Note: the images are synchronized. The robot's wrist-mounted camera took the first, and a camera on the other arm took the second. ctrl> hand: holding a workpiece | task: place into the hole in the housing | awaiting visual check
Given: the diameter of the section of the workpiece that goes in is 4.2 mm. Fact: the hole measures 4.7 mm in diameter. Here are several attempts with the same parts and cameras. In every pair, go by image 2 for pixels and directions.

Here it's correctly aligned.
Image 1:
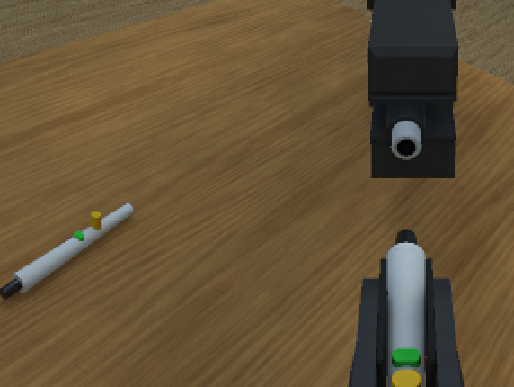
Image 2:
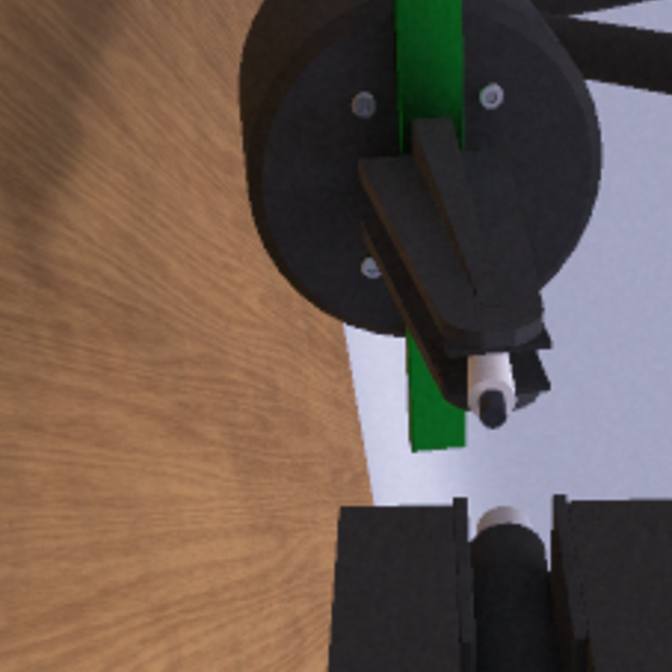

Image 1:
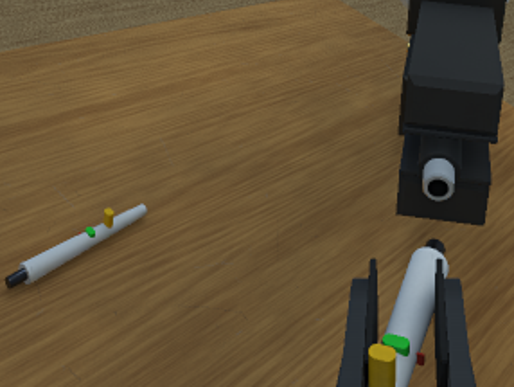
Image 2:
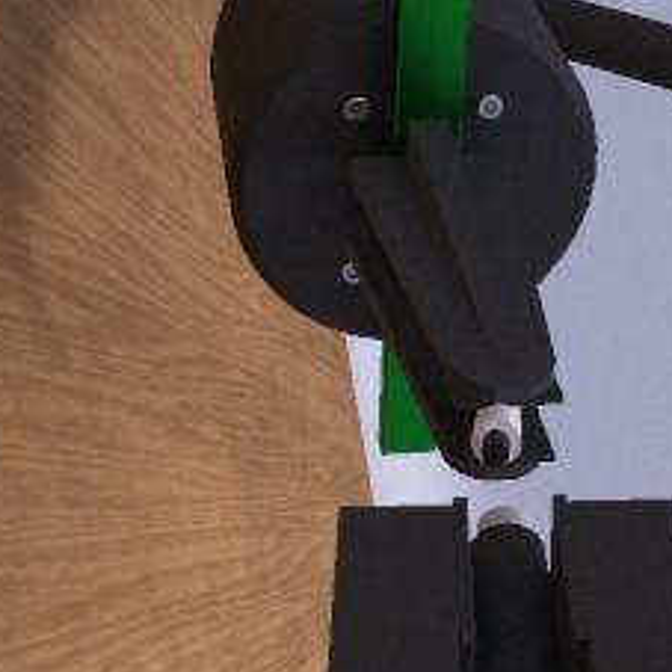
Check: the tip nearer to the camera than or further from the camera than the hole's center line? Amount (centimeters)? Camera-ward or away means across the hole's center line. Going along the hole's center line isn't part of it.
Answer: 0.02 cm nearer

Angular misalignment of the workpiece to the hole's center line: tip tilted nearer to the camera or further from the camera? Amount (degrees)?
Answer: 11.7 degrees nearer

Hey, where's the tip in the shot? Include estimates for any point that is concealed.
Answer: (495, 455)

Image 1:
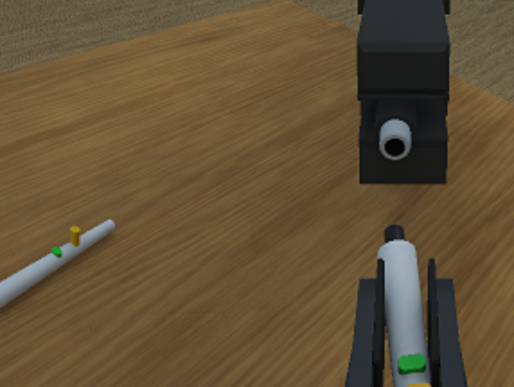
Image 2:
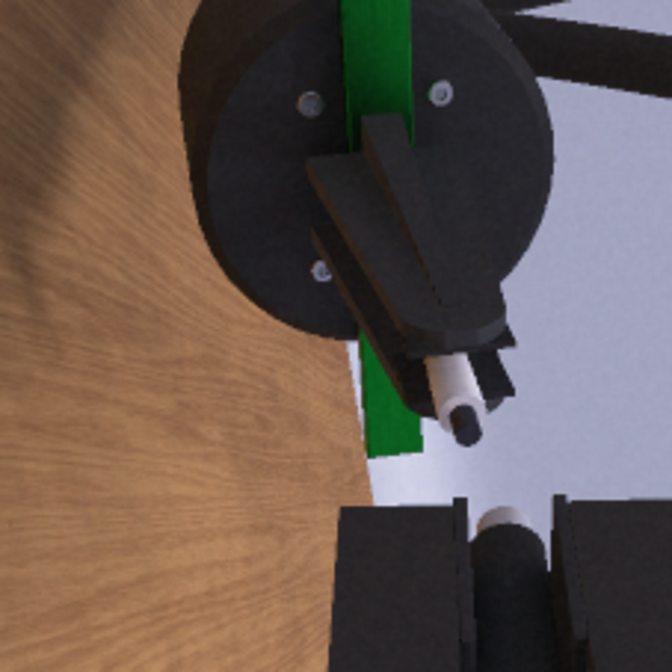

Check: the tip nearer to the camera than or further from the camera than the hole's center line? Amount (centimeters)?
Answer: 0.05 cm nearer

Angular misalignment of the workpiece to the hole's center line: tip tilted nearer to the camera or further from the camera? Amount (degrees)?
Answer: 7.7 degrees further

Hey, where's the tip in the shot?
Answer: (468, 436)

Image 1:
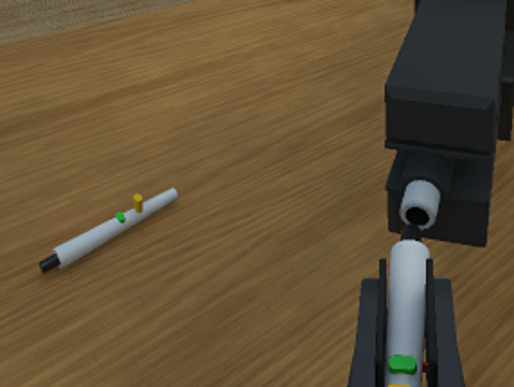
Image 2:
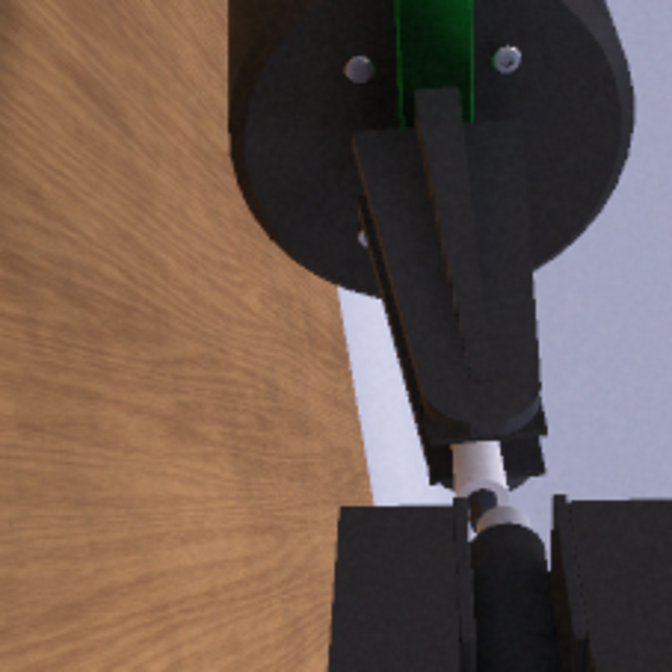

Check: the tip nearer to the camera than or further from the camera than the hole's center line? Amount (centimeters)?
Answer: 0.07 cm further

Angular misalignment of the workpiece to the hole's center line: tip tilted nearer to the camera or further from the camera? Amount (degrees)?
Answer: 8.9 degrees further

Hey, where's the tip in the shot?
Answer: (485, 525)

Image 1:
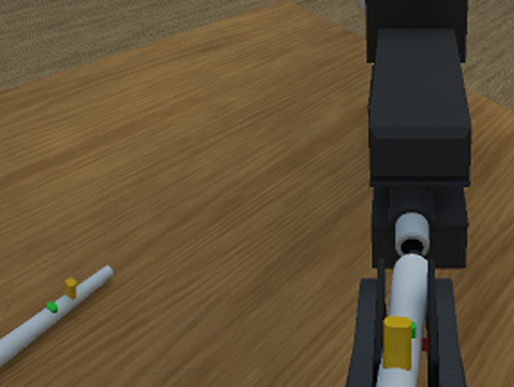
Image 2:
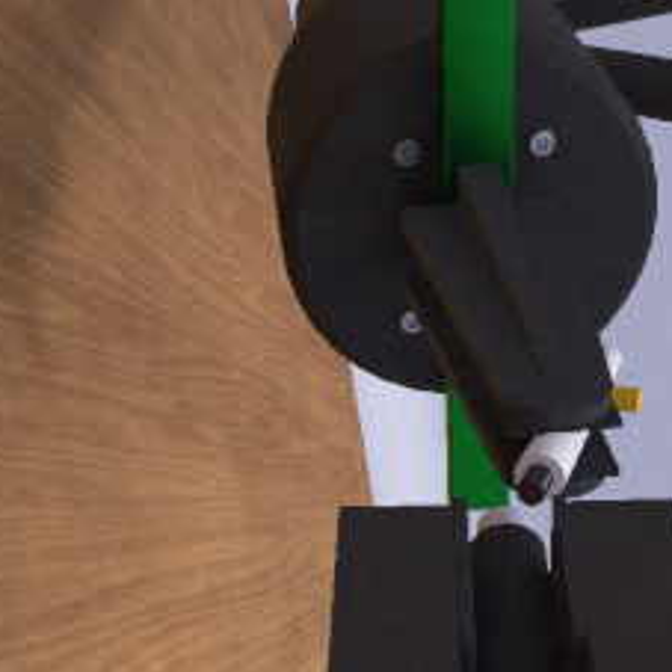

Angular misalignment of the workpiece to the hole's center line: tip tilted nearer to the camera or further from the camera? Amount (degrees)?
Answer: 7.5 degrees nearer

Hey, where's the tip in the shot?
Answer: (529, 493)
